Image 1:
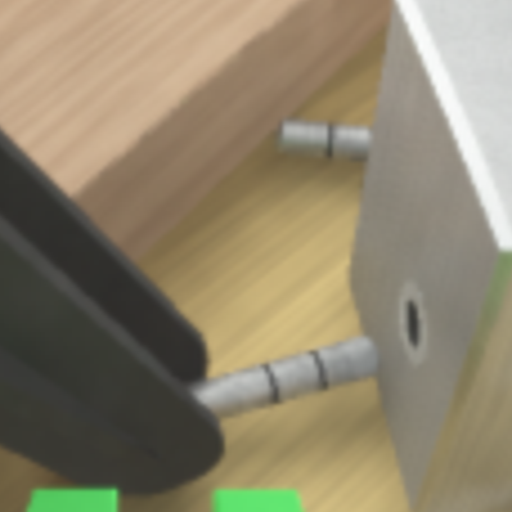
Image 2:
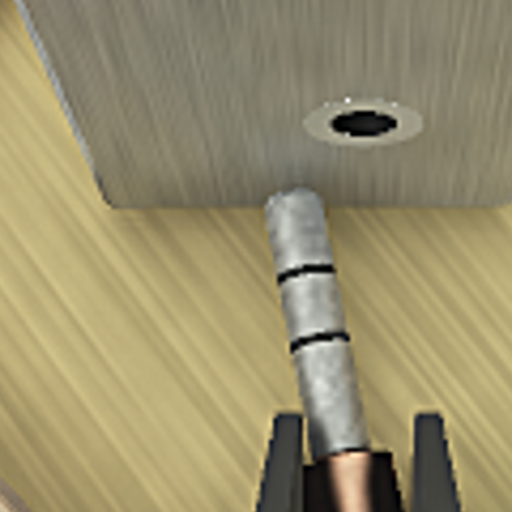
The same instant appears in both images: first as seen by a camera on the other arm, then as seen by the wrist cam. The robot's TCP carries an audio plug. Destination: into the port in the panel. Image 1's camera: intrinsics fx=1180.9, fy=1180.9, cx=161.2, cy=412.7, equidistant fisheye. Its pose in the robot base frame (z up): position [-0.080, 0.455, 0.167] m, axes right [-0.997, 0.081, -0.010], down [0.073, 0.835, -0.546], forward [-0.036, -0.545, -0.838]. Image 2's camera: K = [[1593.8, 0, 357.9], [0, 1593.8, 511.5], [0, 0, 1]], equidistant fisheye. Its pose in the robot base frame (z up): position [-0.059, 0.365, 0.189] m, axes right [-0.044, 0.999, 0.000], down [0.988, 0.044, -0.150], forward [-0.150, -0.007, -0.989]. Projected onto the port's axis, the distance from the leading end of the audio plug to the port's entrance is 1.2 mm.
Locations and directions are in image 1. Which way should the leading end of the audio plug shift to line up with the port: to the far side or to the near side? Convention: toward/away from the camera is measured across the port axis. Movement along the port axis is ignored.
Near side
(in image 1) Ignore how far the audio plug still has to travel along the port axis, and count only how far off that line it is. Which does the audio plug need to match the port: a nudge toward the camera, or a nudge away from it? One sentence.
It needs a nudge toward the camera.
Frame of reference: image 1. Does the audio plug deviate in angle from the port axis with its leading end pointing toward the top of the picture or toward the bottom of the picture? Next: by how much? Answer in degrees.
9° up
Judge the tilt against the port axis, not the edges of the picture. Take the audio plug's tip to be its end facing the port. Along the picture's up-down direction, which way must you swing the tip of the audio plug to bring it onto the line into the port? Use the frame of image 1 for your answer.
Downward
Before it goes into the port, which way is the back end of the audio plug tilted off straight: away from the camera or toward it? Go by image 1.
The back end is tilted 6° toward the camera.
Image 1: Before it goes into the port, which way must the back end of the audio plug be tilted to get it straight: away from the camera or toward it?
The back end must be tilted 6° away from the camera.
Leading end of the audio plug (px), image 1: x=373, y=354
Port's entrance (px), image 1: x=412, y=323
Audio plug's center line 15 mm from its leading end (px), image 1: x=280, y=380
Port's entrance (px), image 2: x=363, y=123
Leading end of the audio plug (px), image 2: x=290, y=196
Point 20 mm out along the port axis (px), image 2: x=363, y=319
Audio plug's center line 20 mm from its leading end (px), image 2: x=325, y=371
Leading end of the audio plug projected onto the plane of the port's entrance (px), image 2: x=291, y=185
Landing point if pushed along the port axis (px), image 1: x=381, y=353
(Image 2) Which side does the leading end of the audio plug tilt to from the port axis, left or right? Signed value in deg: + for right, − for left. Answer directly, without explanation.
-11
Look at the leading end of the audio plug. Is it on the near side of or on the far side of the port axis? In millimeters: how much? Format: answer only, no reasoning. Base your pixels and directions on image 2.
18 mm to the far side
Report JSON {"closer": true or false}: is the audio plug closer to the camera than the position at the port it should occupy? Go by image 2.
{"closer": false}
